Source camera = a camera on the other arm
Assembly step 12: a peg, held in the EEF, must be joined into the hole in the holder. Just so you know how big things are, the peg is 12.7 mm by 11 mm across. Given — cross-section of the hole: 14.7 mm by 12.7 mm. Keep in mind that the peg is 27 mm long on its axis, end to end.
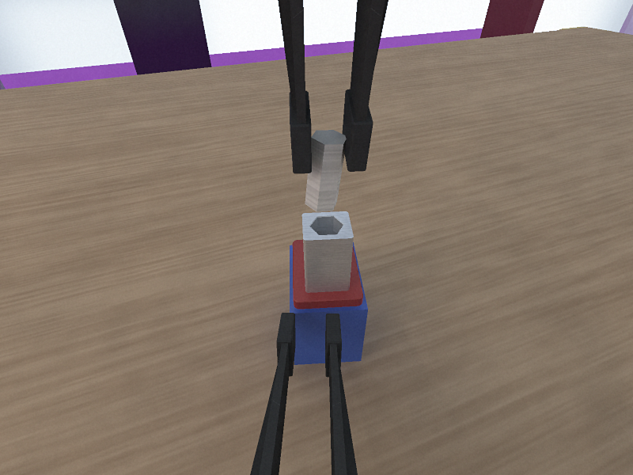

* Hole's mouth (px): [326, 225]
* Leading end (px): [321, 202]
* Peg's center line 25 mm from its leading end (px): [328, 141]
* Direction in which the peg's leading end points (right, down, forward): [-0.09, 0.77, 0.63]
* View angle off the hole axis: 52°
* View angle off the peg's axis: 56°
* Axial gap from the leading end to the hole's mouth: 18.6 mm
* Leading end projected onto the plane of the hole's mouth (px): [321, 239]

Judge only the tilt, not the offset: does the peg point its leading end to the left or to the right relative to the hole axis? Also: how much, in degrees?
Left, 6°

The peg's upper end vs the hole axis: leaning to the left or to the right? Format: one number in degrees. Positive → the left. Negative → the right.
-6

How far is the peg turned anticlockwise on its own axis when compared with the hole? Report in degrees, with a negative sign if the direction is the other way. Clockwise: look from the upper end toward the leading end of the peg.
11

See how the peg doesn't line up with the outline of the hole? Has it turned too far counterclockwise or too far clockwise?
counterclockwise

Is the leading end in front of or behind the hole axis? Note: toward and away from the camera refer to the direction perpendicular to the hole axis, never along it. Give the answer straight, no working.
In front

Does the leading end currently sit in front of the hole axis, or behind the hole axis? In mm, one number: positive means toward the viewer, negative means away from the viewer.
9.8
